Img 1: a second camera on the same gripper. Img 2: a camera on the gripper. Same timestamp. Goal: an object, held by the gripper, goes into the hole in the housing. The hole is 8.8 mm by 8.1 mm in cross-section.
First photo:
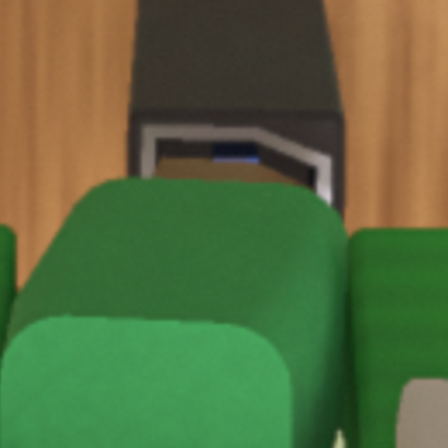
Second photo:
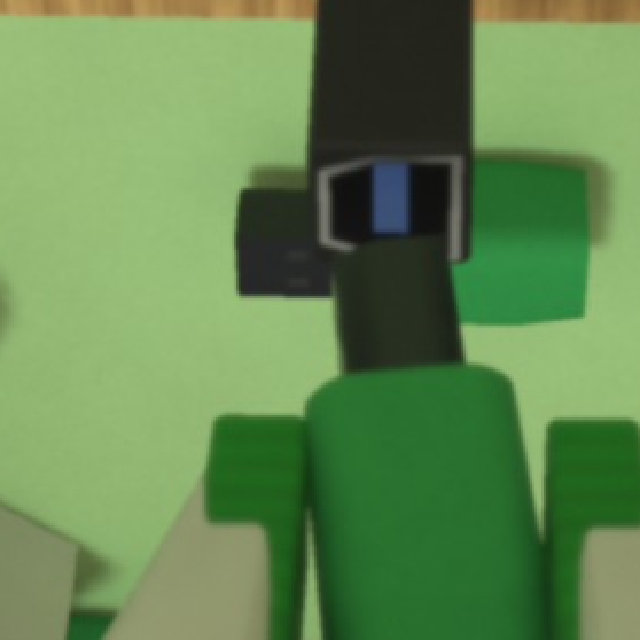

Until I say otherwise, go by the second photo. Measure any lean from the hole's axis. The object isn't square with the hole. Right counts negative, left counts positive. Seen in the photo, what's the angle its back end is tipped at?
-7.2°

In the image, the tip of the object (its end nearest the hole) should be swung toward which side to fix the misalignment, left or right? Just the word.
right

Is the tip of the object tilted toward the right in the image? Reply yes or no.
no

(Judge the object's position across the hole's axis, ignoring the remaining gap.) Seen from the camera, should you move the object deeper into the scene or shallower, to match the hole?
Shallower

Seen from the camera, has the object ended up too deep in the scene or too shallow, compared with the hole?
Too deep

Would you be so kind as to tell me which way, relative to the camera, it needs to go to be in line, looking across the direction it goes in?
Toward the camera
